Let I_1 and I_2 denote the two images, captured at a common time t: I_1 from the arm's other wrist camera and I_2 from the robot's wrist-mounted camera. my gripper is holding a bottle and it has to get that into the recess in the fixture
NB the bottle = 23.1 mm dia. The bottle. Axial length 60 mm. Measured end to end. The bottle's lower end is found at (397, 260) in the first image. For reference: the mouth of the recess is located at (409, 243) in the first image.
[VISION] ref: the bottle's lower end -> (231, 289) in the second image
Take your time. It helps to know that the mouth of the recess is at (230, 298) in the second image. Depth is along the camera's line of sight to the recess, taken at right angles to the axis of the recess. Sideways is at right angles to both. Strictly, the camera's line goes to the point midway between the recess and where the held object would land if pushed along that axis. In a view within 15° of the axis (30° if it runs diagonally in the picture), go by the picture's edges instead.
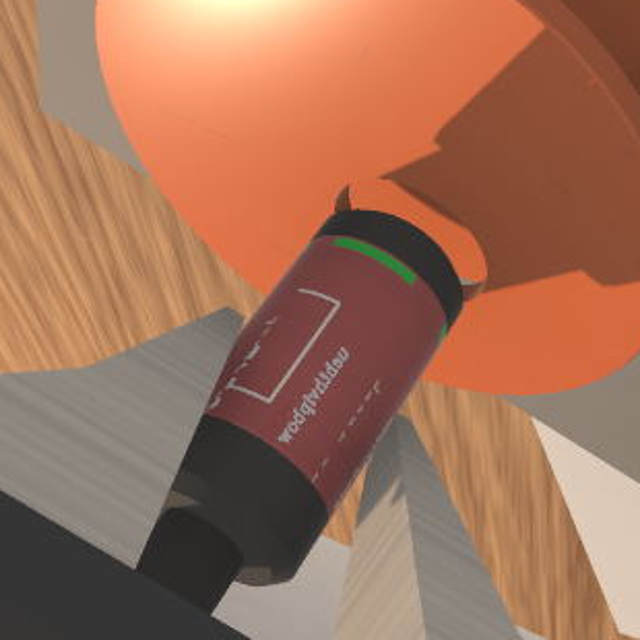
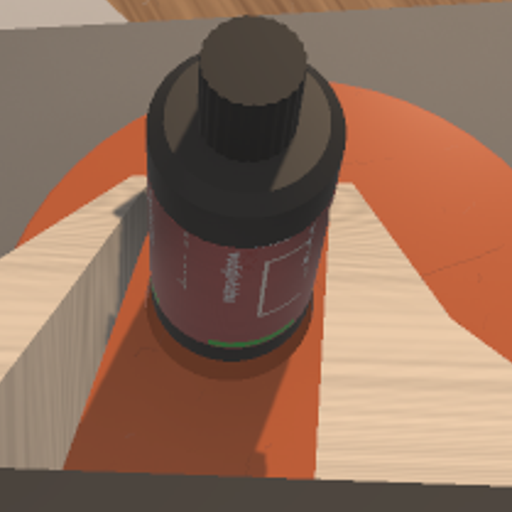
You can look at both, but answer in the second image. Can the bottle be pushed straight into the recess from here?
Yes. It's lined up and straight, so slide it straight in.
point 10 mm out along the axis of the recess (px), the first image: (375, 292)
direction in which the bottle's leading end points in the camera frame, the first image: [0.48, -0.67, 0.56]
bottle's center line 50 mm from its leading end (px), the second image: (248, 110)
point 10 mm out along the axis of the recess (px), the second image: (233, 270)
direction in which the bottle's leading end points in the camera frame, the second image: [-0.10, 0.56, 0.82]
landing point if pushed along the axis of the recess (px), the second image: (230, 298)
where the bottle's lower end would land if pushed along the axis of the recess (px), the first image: (409, 243)
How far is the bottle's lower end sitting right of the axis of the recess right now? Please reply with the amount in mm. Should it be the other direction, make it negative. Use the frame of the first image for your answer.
0.0
